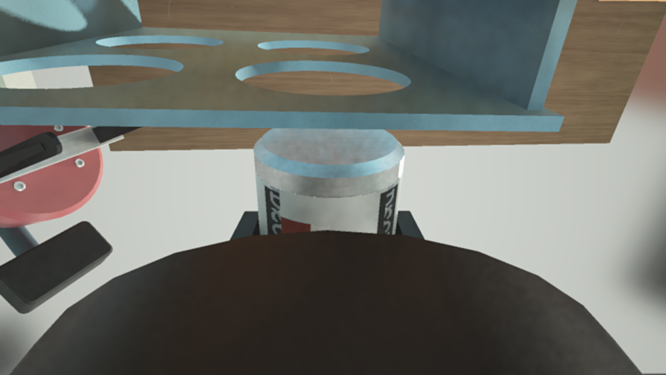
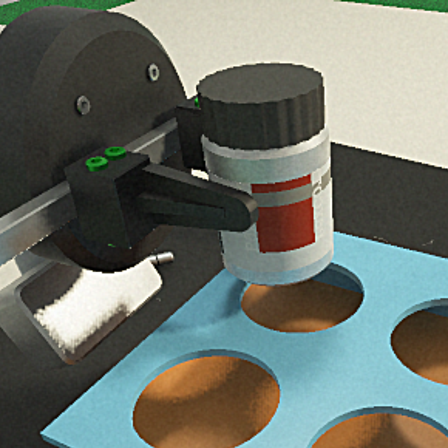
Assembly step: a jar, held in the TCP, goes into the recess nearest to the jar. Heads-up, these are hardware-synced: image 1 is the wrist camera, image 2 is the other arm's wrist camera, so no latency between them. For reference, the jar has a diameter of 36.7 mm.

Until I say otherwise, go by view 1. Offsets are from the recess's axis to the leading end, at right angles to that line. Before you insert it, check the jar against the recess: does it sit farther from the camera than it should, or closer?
Closer
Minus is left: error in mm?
2 mm
